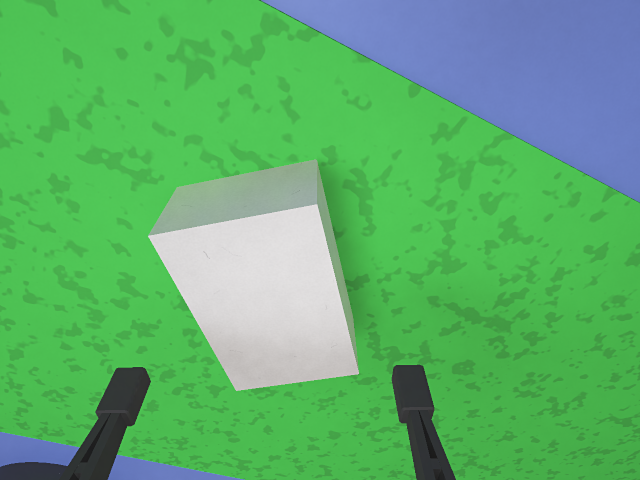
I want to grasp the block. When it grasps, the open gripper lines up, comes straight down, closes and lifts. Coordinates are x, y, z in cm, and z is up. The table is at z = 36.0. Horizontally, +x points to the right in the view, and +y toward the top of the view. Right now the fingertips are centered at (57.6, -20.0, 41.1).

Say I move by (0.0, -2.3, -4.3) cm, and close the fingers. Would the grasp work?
Yes

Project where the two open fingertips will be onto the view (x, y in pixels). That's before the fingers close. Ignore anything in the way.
(196, 321) and (371, 319)

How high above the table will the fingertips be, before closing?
0.8 cm

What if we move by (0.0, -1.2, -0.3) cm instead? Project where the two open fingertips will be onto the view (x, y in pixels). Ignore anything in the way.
(161, 389) and (387, 387)

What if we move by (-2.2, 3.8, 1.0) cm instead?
(1, 309) and (324, 307)

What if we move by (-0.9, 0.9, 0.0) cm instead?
(112, 356) and (365, 354)

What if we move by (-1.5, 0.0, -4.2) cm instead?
(145, 284) and (337, 283)
